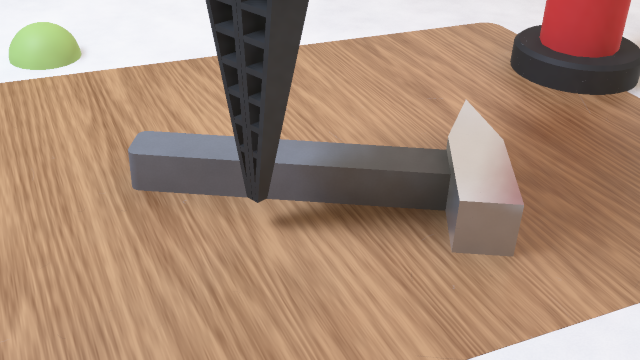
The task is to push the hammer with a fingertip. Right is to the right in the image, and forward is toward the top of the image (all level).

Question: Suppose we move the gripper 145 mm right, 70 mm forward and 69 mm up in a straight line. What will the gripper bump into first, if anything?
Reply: Nothing
